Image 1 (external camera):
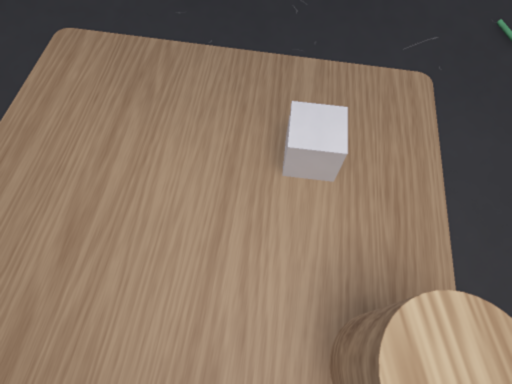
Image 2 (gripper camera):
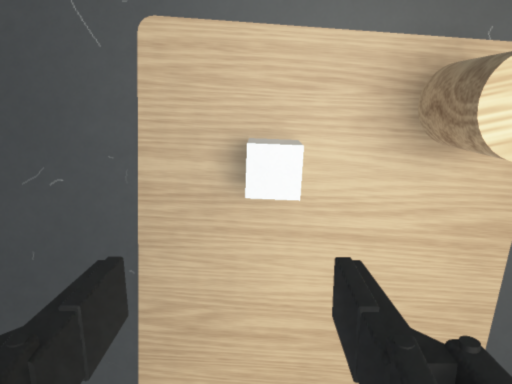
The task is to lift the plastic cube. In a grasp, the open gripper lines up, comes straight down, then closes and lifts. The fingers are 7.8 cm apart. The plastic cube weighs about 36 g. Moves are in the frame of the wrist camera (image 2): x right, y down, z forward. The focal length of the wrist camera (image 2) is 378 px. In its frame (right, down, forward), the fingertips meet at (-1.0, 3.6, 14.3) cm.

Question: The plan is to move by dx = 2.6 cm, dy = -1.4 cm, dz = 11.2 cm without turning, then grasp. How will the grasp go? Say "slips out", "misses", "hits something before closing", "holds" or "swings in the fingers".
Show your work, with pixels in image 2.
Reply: Open fingertips: (221, 225) and (337, 225)
Their height above the table: 2.2 cm
Way in: clear.
Between the pads: nothing. They close 1.0 cm to the side of it.
Answer: misses

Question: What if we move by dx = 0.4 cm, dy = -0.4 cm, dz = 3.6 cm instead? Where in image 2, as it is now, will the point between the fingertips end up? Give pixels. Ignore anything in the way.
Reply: (242, 258)

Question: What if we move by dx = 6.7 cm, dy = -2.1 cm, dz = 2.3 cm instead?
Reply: (386, 225)

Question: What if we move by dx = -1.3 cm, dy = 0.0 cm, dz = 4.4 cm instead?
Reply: (210, 264)

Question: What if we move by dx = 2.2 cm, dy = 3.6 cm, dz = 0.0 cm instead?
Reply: (288, 381)

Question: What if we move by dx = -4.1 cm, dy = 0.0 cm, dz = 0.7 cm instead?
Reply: (125, 282)

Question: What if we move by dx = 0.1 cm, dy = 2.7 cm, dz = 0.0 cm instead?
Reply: (231, 357)
